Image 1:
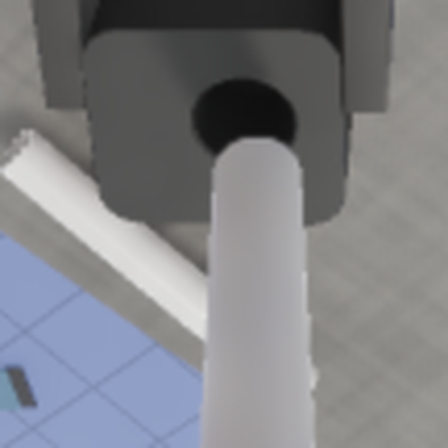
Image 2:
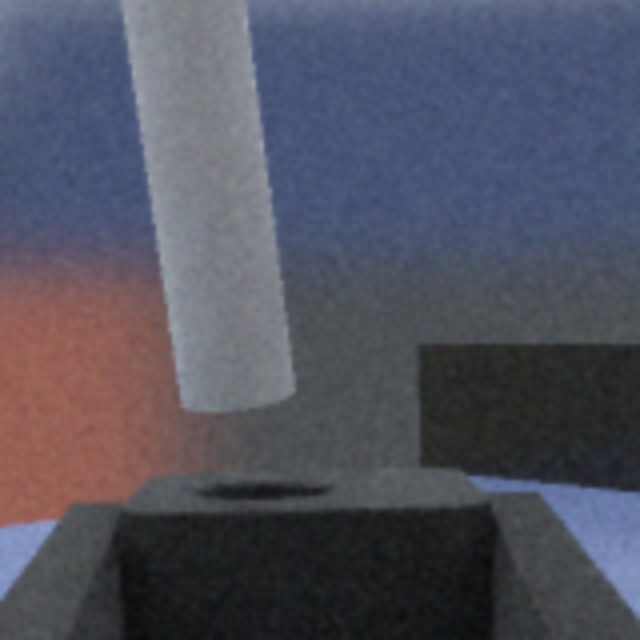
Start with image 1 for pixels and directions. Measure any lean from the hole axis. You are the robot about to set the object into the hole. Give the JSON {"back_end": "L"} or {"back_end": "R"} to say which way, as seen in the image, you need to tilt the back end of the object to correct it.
{"back_end": "L"}
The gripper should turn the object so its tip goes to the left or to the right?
So the tip goes to the right.
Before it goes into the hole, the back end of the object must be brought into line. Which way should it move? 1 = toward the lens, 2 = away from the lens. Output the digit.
2
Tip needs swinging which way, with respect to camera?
Toward the camera.
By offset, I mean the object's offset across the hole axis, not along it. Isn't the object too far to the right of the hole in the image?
Yes
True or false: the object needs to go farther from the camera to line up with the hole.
False
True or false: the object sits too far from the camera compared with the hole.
True
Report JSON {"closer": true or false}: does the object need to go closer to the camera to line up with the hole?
{"closer": true}
